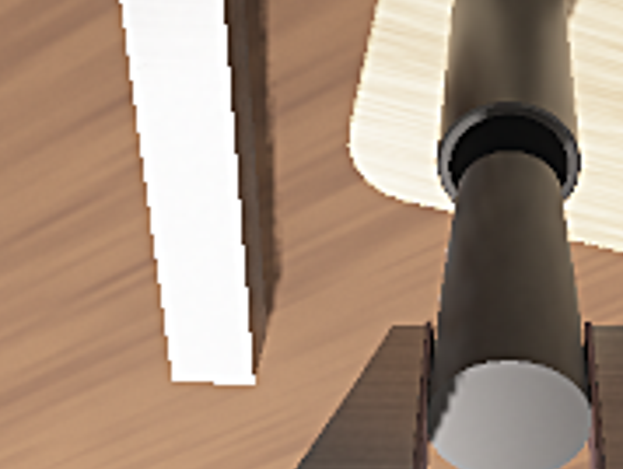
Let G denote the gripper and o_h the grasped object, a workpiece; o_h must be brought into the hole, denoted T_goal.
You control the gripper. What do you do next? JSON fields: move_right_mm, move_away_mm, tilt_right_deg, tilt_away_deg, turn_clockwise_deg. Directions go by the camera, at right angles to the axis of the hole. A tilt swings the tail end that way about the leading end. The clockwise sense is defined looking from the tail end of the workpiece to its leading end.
{"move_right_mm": -0.1, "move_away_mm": 0.0, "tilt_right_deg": 0, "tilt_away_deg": 0, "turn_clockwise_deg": 0}
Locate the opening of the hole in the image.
[508, 167]
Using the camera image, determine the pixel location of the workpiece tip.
[509, 197]
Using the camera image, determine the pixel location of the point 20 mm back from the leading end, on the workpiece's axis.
[509, 309]
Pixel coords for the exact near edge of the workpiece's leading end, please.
[509, 151]
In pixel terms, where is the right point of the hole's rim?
[568, 167]
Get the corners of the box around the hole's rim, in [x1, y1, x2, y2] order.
[449, 114, 568, 217]
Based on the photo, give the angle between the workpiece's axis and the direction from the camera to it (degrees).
32.9
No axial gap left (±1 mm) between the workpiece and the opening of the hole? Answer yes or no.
no
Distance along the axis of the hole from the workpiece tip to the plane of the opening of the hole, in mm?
6 mm
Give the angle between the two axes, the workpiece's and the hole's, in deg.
0.1
